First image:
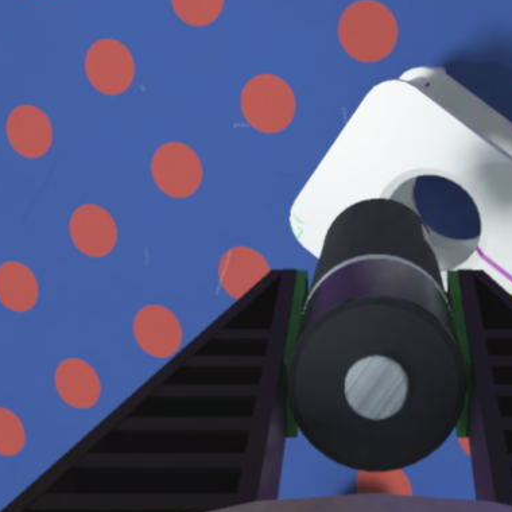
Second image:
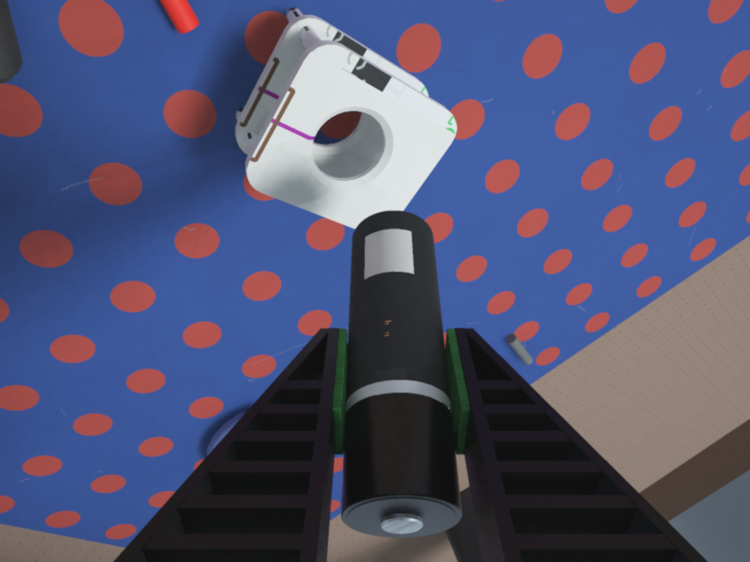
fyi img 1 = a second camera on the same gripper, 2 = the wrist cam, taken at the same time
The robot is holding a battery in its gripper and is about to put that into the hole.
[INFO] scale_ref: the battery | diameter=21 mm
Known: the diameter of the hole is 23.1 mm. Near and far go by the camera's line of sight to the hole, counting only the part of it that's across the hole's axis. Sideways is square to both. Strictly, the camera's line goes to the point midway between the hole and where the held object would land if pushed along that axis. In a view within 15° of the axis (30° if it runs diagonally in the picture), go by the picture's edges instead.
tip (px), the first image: (377, 252)
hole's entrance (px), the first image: (430, 225)
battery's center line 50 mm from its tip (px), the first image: (377, 332)
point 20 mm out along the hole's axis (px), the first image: (405, 252)
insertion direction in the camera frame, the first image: [0.31, -0.14, 0.94]
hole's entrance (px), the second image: (350, 150)
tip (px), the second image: (392, 240)
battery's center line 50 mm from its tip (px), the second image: (398, 415)
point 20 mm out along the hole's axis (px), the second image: (371, 183)
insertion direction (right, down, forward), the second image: [-0.31, -0.63, 0.71]
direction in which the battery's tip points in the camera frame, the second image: [0.00, -0.74, 0.67]
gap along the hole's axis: 3.9 cm
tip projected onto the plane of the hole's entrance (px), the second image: (351, 167)
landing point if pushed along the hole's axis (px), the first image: (430, 200)
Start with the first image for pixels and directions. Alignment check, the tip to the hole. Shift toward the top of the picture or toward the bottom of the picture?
down
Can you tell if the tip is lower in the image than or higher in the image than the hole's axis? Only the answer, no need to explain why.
higher
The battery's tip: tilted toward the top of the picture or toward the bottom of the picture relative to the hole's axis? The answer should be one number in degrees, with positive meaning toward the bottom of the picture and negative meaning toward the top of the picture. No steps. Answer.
6.1
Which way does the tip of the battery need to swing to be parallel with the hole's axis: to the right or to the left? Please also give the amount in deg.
right, 17.8 degrees
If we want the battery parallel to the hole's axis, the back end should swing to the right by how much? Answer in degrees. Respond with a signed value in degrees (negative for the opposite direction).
-17.8
